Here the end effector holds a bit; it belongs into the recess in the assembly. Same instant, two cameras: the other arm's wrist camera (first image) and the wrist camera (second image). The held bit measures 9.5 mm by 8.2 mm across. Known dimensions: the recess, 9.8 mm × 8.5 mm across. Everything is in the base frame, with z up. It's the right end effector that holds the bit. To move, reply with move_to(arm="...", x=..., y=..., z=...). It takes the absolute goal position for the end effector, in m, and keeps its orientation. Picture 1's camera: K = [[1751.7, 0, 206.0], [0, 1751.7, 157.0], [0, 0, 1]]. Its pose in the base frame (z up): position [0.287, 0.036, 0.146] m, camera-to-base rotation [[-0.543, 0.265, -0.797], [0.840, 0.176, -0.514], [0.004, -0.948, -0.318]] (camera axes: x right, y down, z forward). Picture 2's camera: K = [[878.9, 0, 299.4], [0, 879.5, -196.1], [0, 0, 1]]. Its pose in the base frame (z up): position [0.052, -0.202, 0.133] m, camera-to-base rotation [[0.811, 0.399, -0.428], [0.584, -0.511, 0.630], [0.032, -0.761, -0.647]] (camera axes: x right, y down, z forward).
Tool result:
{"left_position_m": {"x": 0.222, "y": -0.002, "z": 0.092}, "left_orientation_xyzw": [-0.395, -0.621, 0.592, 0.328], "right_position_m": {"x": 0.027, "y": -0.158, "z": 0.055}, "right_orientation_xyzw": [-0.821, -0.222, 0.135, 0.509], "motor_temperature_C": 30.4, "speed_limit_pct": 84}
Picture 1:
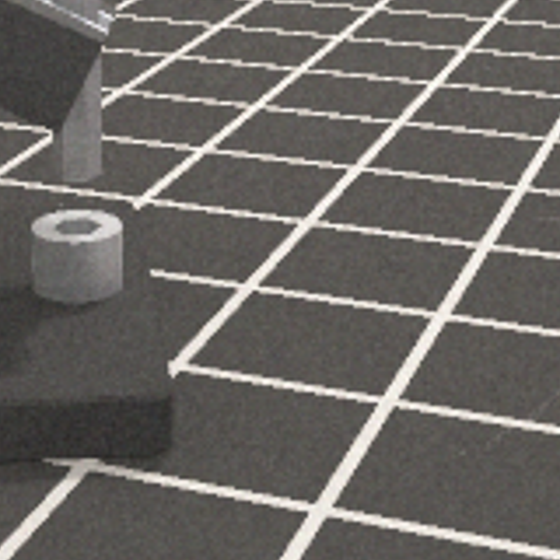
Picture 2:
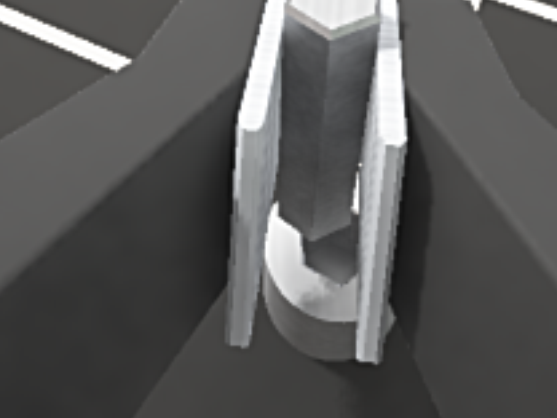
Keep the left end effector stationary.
move_to(arm="left", x=0.222, y=-0.002, z=0.092)
